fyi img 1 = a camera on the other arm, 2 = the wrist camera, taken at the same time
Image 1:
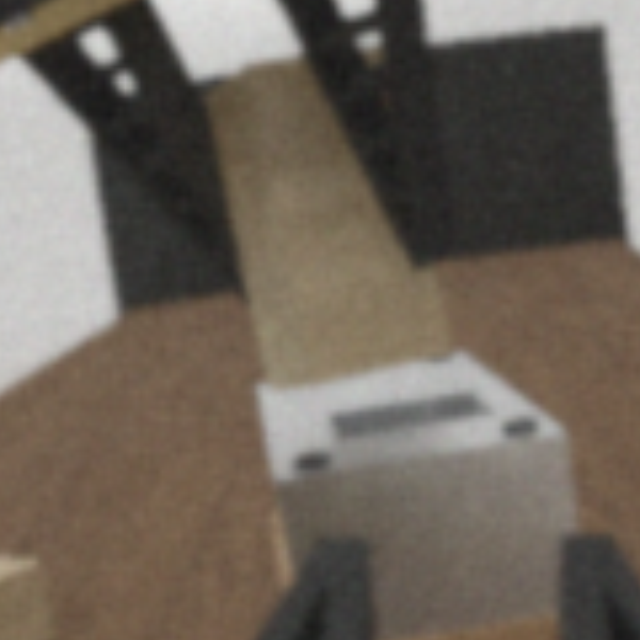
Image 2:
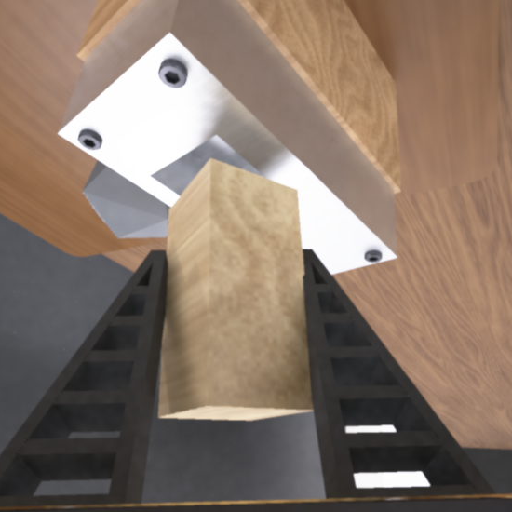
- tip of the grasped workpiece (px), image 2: (231, 199)
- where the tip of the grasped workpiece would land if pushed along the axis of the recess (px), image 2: (235, 174)
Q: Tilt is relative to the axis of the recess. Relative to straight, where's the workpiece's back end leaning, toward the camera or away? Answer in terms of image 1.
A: It's leaning away from the camera.
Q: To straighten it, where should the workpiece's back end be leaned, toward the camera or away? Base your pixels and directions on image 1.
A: It should be leaned toward the camera.
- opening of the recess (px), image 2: (216, 184)
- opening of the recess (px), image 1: (408, 413)
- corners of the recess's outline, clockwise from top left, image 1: (326, 414), (471, 390), (497, 413), (337, 440)
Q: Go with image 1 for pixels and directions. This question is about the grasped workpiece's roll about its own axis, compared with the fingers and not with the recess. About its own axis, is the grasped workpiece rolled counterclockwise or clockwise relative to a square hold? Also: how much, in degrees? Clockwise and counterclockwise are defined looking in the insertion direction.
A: clockwise, 30.1°
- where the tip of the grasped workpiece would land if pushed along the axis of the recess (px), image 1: (365, 421)
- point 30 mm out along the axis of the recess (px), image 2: (199, 289)
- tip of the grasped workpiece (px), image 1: (358, 373)
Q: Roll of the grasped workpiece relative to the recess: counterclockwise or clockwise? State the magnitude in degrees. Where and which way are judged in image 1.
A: counterclockwise, 17.4°
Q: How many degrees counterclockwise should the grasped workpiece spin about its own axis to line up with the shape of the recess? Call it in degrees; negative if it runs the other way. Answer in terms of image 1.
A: -17.4
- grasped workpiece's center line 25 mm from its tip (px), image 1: (325, 220)
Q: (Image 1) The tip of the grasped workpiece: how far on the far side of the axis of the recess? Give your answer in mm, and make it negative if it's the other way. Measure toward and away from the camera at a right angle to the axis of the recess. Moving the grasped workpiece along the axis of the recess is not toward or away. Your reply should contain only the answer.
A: -1
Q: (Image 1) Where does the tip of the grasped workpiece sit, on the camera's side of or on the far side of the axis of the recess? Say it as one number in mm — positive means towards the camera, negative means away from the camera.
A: 1
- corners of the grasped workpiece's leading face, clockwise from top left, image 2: (210, 157), (297, 189), (247, 230), (169, 209)
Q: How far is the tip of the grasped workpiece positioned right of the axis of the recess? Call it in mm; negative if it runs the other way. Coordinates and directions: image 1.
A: -7
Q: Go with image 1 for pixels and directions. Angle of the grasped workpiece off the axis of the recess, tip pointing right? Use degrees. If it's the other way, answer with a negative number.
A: 4.0
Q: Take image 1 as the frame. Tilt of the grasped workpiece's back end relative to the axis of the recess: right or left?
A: left
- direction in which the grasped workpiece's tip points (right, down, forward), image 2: [-0.02, -0.93, 0.37]
